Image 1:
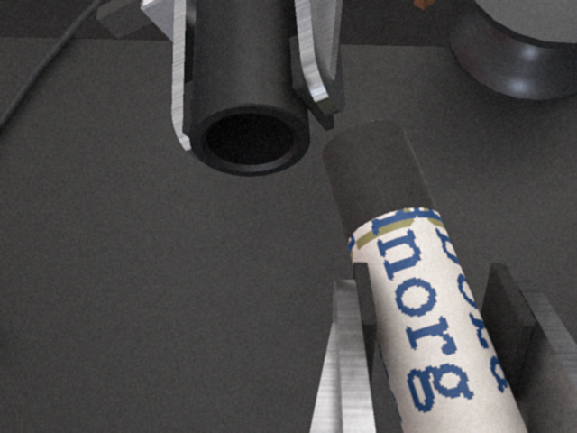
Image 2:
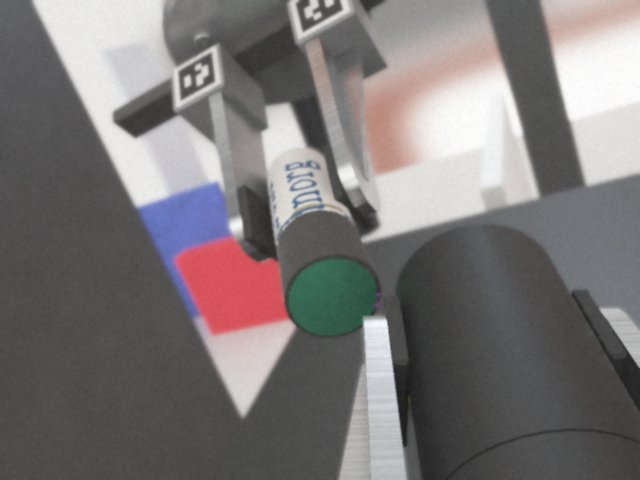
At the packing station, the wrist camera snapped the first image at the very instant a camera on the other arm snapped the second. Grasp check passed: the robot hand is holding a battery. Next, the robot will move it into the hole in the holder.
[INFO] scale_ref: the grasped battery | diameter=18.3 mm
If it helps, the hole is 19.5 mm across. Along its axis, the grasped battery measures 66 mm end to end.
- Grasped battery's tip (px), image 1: (363,147)
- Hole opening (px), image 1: (250,144)
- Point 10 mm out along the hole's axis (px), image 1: (251,182)
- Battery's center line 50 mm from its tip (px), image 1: (448,387)
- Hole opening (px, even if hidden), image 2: (474,291)
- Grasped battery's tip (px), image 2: (333,298)
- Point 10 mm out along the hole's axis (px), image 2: (463,259)
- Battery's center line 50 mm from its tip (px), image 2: (305,198)
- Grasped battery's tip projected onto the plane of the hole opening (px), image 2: (333,320)
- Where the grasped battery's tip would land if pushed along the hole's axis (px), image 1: (360,122)
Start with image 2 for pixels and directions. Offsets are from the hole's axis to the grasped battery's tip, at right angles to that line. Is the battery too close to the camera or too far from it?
Too far
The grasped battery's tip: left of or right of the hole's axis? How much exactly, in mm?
Left, 24.7 mm
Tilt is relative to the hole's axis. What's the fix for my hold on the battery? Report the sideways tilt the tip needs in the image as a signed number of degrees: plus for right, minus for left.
-9°
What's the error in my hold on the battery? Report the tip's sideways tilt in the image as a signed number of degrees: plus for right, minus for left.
9°
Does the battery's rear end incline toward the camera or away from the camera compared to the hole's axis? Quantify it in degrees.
Away, 3°
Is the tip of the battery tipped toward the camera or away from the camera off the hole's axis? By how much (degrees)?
Toward, 3°
